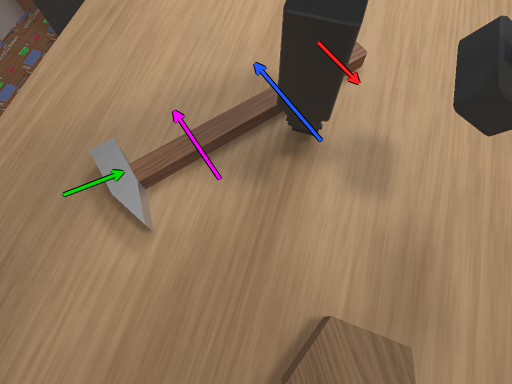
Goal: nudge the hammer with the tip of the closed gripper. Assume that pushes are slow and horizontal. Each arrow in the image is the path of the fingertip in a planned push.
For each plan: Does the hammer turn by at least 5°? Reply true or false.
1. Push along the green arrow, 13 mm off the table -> false
